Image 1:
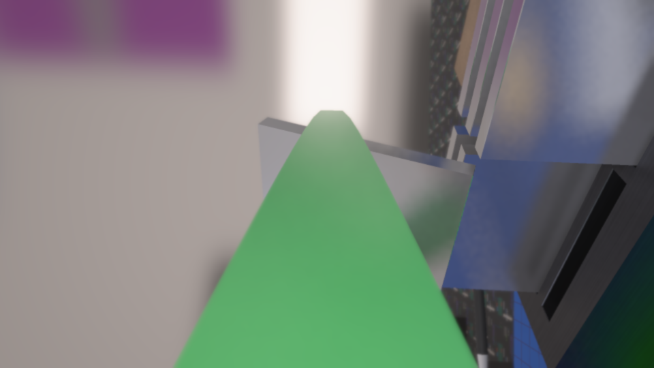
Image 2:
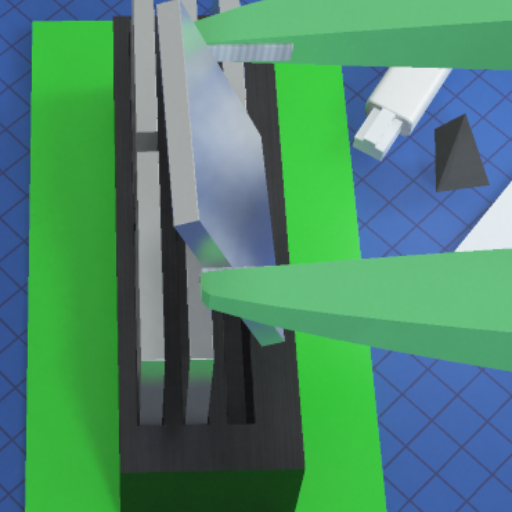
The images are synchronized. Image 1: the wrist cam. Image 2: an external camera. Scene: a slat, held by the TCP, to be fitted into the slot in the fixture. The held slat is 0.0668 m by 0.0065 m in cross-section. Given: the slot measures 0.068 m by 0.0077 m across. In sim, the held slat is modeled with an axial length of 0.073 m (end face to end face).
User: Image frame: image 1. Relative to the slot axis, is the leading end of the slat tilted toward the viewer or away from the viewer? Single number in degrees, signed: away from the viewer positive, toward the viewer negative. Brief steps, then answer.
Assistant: Leading end at (451,252)
10 mm back along its center line: (423,243)
If it were straight, that would be at (422,250)
The difference has a component of 1.4 px away from the viewer
At about 0.57 px/mm, that's 1.4 / 0.57 = 2.5 mm
Its rear end leans asin(2.5 / 10) = 14° that way, so its leading end points toward the viewer
=> -14
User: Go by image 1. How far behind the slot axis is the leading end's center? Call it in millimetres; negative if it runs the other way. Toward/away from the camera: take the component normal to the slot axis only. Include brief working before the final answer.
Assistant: Image 1: leading end at (451,252), slot at (576,254)
Image 2: leading end at (261,238), slot at (235,318)
Let g be the gap along the axis, d the offset away from image 1's camera, and s the offset downward in image 1
s ≈ 1.3 mm
In image 1 it looks 36.7 mm out along the axis: 0.87 g + 0.49 d = 36.7
In image 2 it looks 23.6 mm out along the axis: 0.44 g - 0.73 d - 0.52 s = 23.6
Solving: g = 45.5 mm, d = -5.8 mm
=> -5.8
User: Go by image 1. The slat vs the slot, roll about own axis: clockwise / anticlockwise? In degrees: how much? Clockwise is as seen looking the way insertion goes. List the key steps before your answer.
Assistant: Across its leading end, its midline runs from (434,314) to (474,170)
Matched to the slot, that would run from (435,312) to (474,172)
So it's rolled about 2° anticlockwise
=> 2° anticlockwise
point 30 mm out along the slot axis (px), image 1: (491,250)
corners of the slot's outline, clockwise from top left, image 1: (612,169), (625,183), (548,321), (541,305)
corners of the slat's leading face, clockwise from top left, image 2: (240,141), (261,136), (284,341), (262,346)
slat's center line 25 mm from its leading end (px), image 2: (235,197)
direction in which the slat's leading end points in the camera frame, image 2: [0.33, 0.50, 0.80]
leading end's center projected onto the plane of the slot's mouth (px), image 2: (251,309)
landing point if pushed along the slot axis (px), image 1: (587,259)
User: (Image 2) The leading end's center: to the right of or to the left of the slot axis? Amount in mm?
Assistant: 4.4 mm right
